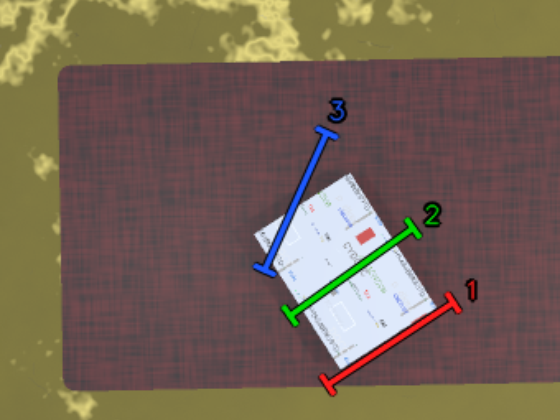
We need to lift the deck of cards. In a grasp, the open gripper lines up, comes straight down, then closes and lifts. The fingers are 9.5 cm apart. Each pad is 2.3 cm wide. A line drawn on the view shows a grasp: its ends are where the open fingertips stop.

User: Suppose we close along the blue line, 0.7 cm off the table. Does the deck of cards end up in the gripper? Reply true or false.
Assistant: false
